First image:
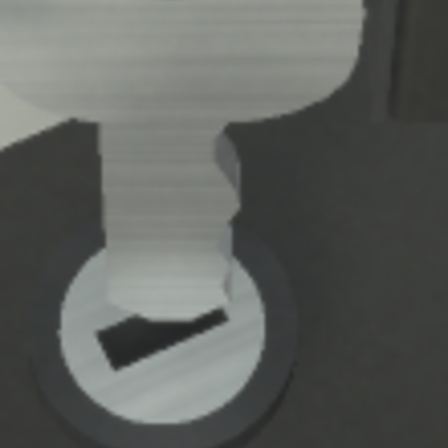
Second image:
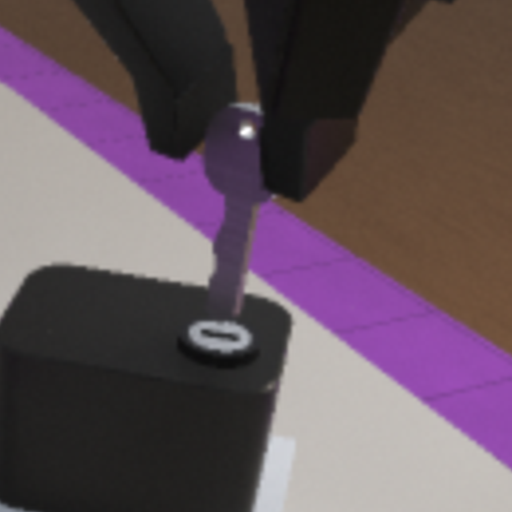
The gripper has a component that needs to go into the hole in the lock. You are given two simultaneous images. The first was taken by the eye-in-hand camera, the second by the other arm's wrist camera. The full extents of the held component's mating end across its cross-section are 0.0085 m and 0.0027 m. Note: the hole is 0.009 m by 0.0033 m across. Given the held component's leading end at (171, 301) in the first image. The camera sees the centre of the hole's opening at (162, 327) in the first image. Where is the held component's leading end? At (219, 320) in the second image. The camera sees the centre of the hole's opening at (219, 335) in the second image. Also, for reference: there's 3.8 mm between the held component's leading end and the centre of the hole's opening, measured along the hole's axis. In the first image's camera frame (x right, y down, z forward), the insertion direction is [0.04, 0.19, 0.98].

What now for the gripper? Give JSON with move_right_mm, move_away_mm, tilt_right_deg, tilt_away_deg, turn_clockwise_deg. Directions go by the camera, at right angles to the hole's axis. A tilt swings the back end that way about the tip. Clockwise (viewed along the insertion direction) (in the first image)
{"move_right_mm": -0.6, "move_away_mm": -0.3, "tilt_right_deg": 0, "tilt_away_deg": 0, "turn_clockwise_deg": -25}

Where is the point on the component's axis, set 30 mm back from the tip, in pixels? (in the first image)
(172, 96)

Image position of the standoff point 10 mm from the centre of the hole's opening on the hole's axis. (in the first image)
(162, 269)

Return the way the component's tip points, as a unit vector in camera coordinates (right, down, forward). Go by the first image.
[0.04, 0.19, 0.98]

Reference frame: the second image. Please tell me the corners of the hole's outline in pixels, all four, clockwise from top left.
(201, 329), (240, 335), (238, 342), (199, 335)

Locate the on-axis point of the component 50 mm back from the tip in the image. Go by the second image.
(255, 109)

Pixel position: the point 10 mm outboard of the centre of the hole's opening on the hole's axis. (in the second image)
(226, 296)

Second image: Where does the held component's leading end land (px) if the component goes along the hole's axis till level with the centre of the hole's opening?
(216, 335)

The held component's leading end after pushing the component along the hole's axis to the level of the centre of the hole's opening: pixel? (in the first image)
(170, 323)

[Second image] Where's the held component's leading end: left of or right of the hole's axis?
left

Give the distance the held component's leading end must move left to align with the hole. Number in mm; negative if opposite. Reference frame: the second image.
-0.7
